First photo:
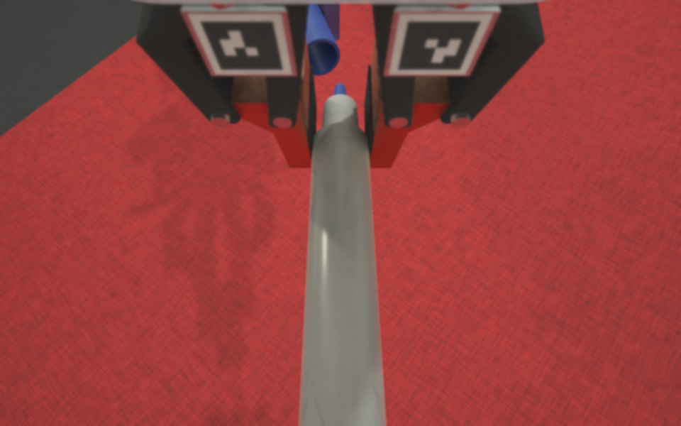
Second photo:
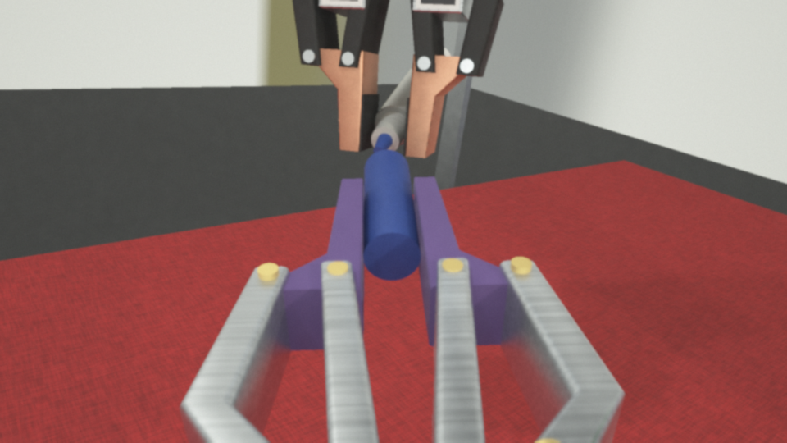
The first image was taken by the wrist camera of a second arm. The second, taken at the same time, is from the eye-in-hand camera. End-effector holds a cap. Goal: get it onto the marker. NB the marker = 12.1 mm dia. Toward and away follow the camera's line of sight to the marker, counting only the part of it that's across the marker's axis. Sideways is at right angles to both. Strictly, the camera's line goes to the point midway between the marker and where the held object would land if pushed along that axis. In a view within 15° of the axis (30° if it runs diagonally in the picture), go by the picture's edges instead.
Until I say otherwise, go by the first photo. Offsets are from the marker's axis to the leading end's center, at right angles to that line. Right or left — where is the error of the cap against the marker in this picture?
Left

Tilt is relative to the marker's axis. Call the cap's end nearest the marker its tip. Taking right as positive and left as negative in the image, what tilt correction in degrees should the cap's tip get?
-15°

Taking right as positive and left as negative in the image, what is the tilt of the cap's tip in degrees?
15°
